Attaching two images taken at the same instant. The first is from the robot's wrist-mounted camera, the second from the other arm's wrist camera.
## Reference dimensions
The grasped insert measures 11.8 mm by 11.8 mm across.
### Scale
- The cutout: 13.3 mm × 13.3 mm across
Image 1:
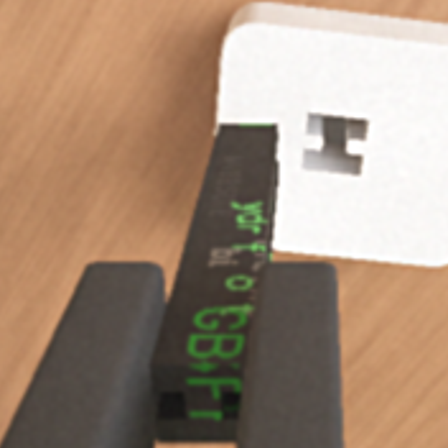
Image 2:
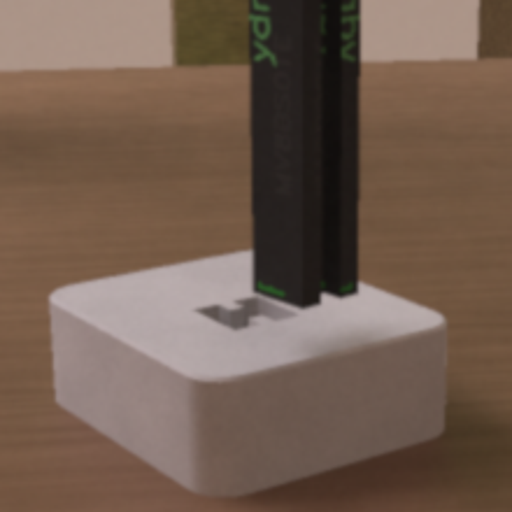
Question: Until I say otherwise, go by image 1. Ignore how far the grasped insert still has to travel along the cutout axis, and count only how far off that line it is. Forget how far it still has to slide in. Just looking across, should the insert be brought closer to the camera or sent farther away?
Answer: farther away
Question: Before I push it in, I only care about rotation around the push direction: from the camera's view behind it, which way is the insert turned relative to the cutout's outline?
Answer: Counterclockwise
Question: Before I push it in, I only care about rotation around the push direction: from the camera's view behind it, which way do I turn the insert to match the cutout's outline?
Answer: Clockwise
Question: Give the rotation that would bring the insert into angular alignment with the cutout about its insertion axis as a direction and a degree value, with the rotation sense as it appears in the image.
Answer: clockwise 6.9 deg
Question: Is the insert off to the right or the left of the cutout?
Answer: It's off to the left.
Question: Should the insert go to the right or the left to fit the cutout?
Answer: It should go to the right.
